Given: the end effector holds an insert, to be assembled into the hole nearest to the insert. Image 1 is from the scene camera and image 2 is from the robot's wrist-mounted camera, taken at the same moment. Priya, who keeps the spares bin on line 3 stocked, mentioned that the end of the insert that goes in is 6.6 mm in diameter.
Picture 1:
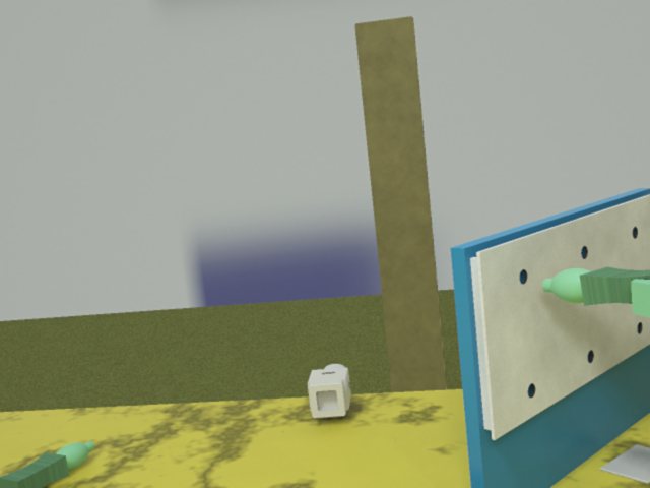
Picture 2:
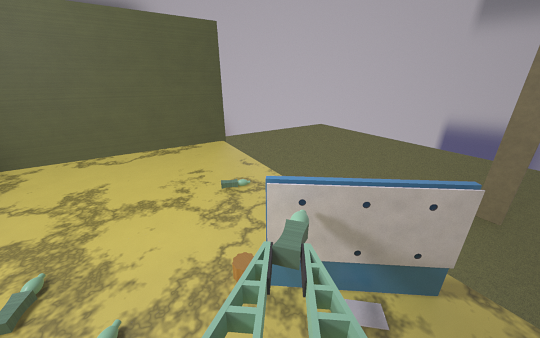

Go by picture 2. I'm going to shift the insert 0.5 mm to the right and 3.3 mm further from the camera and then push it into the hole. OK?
Not yet. That move goes the wrong way. Tilt the insert's back end 12 deg to the right and 9 deg further from the camera, pivoting on its tip. Shift the insert 0.5 mm to the right and 3.3 mm nearer to the camera. Then guide it straight in.
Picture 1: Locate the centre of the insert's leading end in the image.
[547, 285]
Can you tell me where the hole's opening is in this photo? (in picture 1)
[523, 276]
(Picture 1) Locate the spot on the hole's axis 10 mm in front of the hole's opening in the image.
[541, 278]
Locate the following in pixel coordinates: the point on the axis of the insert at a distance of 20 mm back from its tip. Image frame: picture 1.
[579, 285]
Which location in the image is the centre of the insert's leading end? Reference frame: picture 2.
[302, 212]
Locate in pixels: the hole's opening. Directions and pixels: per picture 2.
[302, 202]
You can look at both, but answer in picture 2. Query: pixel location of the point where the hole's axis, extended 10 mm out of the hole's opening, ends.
[302, 208]
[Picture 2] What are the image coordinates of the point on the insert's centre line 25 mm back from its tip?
[297, 226]
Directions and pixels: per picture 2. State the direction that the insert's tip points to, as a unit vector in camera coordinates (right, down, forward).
[0.30, -0.25, 0.92]
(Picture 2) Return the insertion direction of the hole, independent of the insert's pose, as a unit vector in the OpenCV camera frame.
[0.08, -0.37, 0.93]
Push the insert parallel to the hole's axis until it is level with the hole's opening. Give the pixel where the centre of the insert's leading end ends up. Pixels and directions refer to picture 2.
[302, 205]
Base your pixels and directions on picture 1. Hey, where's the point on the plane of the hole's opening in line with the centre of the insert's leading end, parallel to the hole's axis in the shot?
[523, 283]
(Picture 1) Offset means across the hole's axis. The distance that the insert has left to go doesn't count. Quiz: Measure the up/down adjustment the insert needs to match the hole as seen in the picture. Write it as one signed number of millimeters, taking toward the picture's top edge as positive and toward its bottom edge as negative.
+3.3 mm
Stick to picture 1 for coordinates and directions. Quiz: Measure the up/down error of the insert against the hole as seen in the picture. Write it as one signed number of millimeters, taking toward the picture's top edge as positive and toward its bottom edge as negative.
-3.3 mm
